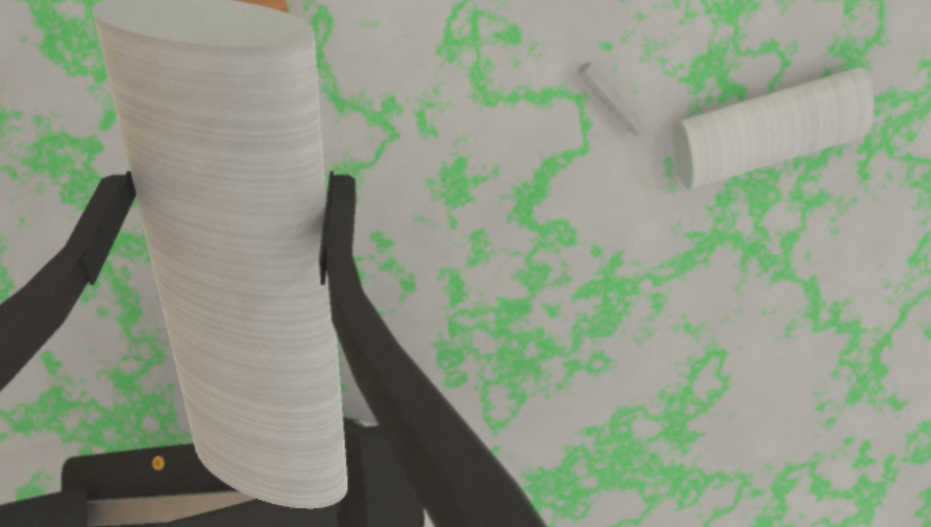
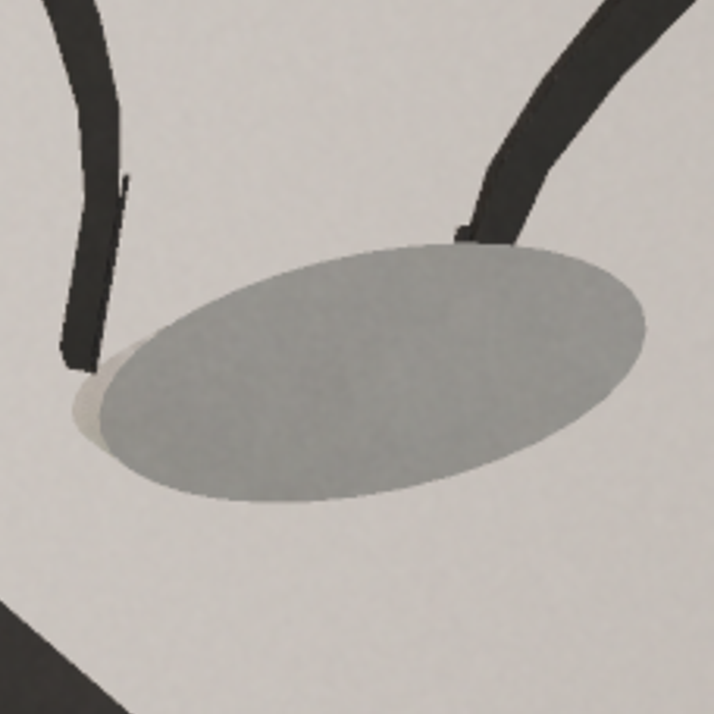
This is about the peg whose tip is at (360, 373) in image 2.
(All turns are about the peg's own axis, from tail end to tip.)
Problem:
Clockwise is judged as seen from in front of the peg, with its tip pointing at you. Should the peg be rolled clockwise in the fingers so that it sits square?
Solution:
yes
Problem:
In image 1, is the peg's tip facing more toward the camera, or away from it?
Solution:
away
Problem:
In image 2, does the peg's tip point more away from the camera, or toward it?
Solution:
toward
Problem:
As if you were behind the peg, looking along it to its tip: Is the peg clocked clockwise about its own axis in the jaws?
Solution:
yes
